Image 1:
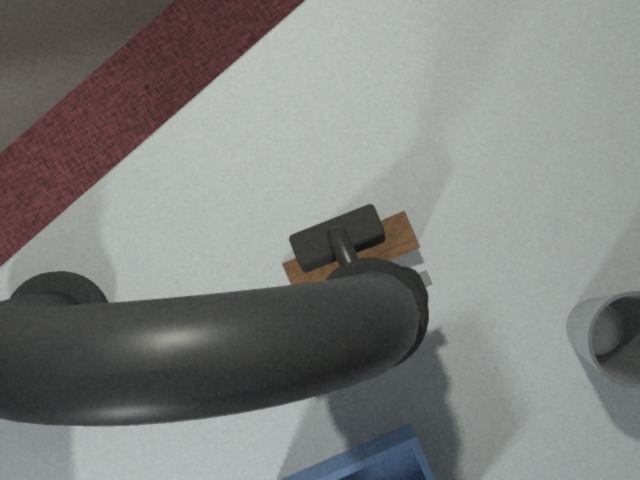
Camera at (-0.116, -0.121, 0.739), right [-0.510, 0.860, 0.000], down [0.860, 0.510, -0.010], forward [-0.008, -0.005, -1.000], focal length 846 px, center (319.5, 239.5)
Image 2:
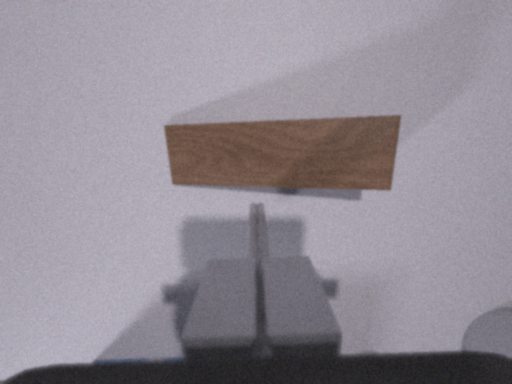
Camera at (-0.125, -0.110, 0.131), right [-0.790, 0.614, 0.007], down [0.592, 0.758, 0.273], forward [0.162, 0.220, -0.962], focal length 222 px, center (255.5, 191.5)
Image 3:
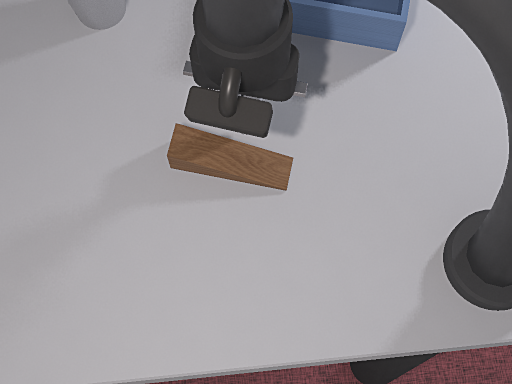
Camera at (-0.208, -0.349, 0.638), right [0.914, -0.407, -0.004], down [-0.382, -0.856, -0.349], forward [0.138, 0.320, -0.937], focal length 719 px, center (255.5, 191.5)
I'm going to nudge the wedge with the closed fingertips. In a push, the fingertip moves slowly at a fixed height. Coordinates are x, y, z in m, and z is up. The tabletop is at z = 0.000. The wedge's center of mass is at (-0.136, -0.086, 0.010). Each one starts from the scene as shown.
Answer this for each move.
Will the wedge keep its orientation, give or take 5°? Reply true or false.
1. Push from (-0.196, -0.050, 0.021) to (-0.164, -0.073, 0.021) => true
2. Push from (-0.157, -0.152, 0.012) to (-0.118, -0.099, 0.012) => false
